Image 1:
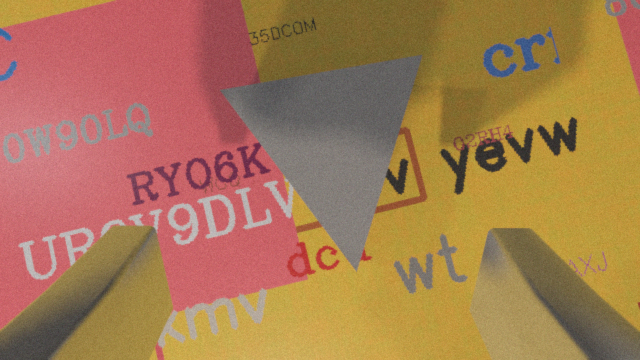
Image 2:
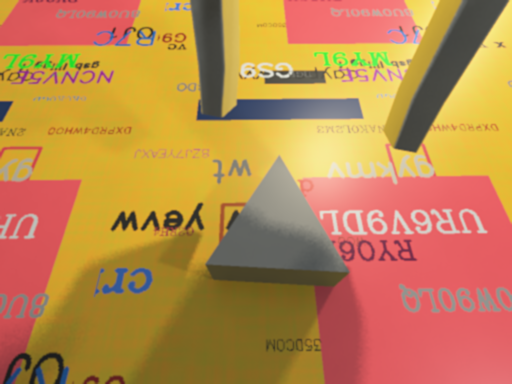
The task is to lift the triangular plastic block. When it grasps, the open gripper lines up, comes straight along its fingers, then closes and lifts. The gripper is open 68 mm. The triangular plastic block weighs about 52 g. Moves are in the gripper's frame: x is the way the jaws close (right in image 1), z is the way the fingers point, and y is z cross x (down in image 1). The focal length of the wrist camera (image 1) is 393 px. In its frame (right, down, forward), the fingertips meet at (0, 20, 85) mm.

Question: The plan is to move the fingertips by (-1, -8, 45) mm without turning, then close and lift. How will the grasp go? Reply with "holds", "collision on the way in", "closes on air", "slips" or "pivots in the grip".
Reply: slips
